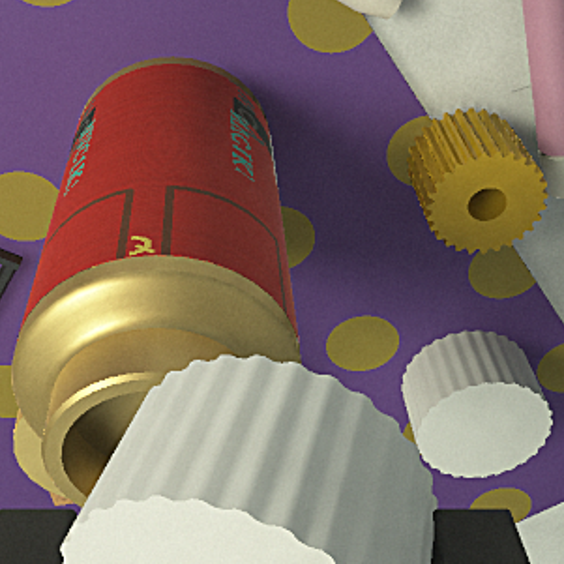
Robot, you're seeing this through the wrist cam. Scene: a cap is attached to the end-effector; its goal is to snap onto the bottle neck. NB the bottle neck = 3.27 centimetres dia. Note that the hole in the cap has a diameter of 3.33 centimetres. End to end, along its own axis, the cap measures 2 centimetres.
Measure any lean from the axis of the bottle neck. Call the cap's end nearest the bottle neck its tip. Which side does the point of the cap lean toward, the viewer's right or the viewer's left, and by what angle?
The viewer's right, 20°
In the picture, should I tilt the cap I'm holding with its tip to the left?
Yes
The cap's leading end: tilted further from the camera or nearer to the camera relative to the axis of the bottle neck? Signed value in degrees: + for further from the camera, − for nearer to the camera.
1
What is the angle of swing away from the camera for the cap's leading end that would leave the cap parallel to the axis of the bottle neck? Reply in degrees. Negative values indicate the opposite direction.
-1
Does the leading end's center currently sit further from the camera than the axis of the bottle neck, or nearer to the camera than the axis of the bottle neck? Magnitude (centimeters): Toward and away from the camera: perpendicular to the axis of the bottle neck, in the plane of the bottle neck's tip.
nearer, 1.55 cm
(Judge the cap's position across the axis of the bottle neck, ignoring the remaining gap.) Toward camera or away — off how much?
15.5 mm toward the camera.
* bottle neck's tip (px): (153, 456)
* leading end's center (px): (279, 477)
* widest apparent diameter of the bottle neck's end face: 214 px
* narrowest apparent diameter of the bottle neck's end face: 145 px
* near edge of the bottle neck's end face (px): (149, 379)
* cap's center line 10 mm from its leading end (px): (254, 549)
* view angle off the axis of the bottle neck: 51°
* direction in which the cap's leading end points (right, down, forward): [0.29, -0.43, 0.86]
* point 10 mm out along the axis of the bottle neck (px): (149, 517)
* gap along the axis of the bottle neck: 1.64 cm
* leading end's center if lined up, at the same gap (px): (146, 562)
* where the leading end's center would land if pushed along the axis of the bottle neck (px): (270, 376)
